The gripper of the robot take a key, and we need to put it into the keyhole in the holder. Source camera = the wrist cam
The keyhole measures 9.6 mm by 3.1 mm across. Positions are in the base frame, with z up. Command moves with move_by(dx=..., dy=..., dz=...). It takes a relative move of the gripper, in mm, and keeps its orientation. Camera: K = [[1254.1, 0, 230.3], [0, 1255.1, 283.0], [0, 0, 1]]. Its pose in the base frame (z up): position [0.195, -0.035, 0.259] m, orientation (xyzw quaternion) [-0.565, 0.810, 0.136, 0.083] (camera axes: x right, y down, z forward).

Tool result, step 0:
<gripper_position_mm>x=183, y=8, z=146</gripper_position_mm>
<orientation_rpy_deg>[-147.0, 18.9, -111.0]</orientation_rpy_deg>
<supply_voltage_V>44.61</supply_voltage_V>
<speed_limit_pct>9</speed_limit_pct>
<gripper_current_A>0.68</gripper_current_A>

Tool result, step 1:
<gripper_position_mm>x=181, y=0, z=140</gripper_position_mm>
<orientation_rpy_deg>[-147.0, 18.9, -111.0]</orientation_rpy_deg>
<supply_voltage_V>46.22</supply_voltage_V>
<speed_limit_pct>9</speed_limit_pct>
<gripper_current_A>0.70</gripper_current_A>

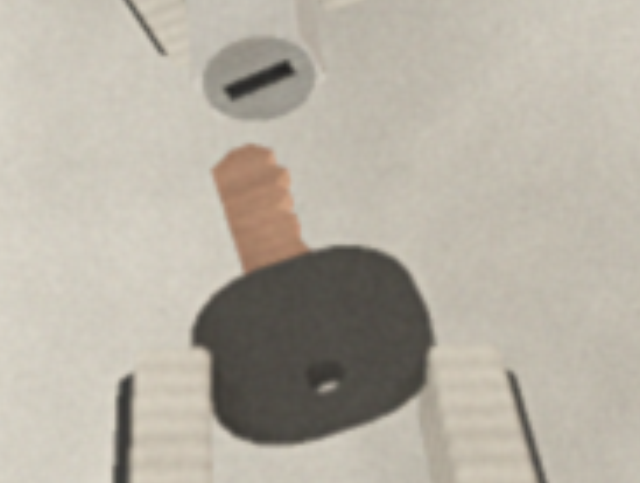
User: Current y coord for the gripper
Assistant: 0
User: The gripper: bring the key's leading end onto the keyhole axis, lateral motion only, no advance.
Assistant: move_by(dx=0, dy=-3, dz=0)
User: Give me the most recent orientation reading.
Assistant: [-147.0, 18.9, -111.0]
